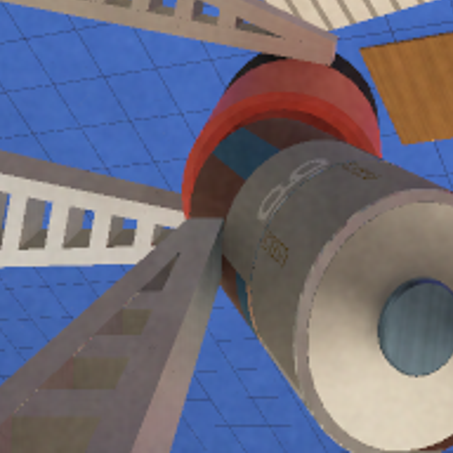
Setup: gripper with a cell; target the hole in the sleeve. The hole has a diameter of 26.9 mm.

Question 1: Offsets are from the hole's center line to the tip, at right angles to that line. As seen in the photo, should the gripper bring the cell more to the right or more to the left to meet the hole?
It should bring it more to the right.
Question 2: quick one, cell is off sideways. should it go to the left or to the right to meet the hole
to the right
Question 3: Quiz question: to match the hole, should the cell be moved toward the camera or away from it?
Away from it
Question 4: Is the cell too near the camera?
Yes
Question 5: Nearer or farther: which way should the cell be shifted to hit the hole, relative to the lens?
Farther
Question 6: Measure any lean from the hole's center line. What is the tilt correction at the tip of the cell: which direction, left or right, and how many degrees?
Right, 20.0°
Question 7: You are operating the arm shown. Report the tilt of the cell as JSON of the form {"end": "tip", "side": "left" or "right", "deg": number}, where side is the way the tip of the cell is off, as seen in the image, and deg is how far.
{"end": "tip", "side": "left", "deg": 20.0}
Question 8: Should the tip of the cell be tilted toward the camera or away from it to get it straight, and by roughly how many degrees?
Toward the camera, 12.7°
